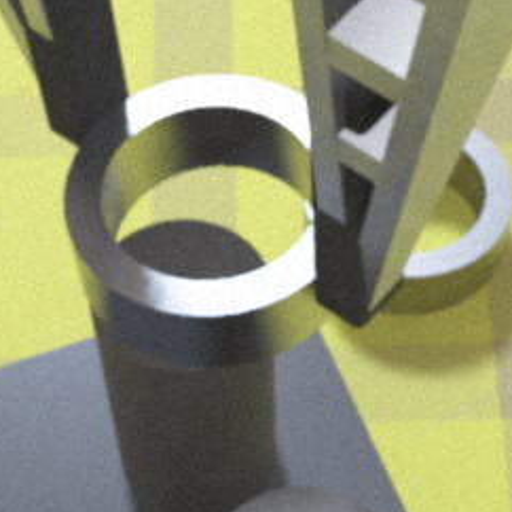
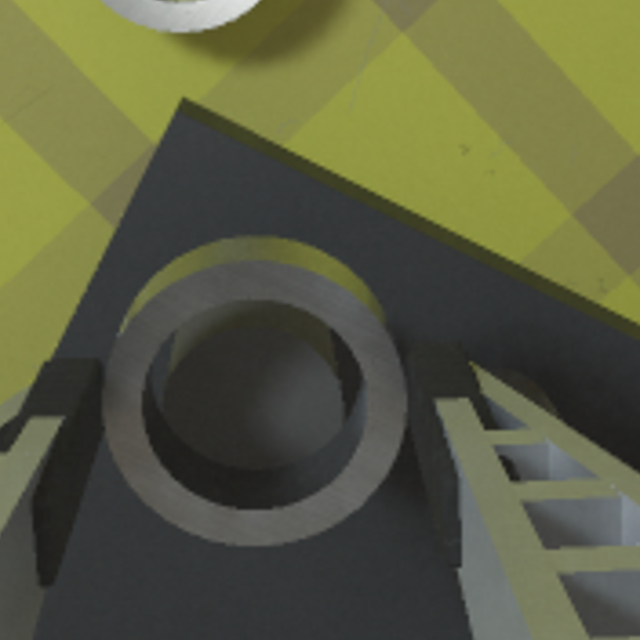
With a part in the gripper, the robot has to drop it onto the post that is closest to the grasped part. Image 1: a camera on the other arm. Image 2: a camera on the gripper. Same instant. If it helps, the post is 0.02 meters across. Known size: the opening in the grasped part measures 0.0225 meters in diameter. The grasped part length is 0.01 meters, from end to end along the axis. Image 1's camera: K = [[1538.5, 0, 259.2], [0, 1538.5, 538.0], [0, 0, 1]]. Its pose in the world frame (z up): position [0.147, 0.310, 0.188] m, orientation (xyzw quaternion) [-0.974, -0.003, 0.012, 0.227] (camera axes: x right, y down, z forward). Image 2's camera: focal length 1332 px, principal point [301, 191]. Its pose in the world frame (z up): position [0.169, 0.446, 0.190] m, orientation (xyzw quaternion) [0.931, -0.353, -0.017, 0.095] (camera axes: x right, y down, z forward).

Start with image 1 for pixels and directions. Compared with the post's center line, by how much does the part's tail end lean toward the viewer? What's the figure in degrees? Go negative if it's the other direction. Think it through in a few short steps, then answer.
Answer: Leading end at [218, 249]
10 mm back along its center line: [210, 190]
If it were straight, that would be at [213, 189]
The difference has a component of 0.5 px toward the viewer
At about 7.8 px/mm, that's 0.5 / 7.8 = 0.1 mm
Its tail end leans asin(0.1 / 10) = 1° that way, so its leading end points away from the viewer
Answer: 1

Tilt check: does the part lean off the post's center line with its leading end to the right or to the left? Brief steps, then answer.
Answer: Leading end at [218, 249]
10 mm back along its center line: [210, 190]
If it were straight, that would be at [213, 189]
The difference has a component of 3.1 px to the left
At about 9.81 px/mm, that's 3.1 / 9.81 = 0.3 mm
Its tail end leans asin(0.3 / 10) = 2° that way, so its leading end points to the right
Answer: Right

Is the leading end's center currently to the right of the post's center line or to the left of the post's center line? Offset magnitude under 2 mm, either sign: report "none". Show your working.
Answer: Leading end at [218, 249], post at [180, 293]
Gap along the axis ≈ 2.4 mm
Pushed straight on, it lands at [219, 263]
Its miss has a component of 41.0 px to the right
Scale that way ≈ 9.2 px/mm
Offset = 41.0 / 9.2 = 4.5 mm
Answer: Right
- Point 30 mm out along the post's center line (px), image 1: [158, 99]
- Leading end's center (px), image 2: [256, 372]
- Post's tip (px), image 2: [252, 414]
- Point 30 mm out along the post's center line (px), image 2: [252, 534]
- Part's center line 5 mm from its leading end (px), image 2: [255, 388]
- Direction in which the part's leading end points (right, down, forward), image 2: [-0.02, -0.22, 0.98]
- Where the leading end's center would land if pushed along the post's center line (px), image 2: [256, 364]
